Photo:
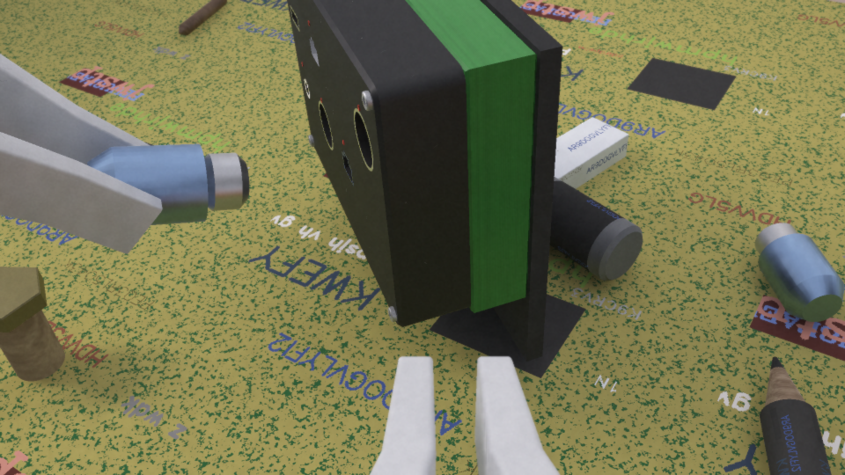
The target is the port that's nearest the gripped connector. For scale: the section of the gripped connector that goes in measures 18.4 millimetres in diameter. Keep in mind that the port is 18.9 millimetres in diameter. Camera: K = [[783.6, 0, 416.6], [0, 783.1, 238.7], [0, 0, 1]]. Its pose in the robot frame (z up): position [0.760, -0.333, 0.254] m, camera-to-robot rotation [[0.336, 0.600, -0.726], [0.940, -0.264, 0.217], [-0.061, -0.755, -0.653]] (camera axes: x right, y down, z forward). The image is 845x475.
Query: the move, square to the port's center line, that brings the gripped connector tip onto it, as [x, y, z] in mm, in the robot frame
[3.3, 0.0, 6.5]
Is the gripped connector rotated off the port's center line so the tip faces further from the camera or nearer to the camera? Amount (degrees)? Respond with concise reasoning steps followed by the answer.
If it were straight, the gripped connector would be seen about 88° from end-on
It's seen about 79° from end-on
Its rear end leans 88 - 79 = 9° nearer to the camera, so its tip points further from the camera
Answer: 9° further
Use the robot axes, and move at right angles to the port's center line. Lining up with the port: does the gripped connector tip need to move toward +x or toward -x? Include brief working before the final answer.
Move toward the bottom of the picture ≈ -3.5 mm, along [0.56, 0.00, -0.83]
Move further from the camera ≈ -6.4 mm, along [-0.83, 0.00, -0.56]
x: -3.5 × 0.56 + -6.4 × -0.83 = 3.4 mm
Answer: +x
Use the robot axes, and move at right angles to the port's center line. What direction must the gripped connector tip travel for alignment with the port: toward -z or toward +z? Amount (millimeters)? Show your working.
Move toward the bottom of the picture ≈ -3.5 mm, along [0.56, 0.00, -0.83]
Move further from the camera ≈ -6.4 mm, along [-0.83, 0.00, -0.56]
z: -3.5 × -0.83 + -6.4 × -0.56 = 6.5 mm
Answer: 6.5 mm +z
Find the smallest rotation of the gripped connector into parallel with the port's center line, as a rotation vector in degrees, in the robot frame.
[15, 0, -2]
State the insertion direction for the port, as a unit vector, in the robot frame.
[0.00, 1.00, 0.00]
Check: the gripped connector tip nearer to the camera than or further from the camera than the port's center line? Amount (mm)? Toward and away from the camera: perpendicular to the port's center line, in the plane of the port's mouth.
6.4 mm further
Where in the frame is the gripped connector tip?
(245, 180)
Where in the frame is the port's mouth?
(363, 140)
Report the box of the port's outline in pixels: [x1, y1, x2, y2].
[354, 111, 372, 167]
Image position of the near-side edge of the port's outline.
(368, 138)
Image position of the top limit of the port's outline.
(356, 111)
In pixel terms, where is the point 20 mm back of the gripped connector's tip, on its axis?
(182, 183)
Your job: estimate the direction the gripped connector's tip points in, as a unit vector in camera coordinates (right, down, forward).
[0.92, -0.08, 0.39]
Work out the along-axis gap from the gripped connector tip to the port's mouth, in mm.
40.2
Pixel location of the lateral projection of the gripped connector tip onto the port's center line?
(242, 169)
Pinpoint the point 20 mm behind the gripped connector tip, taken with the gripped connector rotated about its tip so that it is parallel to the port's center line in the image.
(183, 196)
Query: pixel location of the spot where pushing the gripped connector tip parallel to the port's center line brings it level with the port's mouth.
(362, 151)
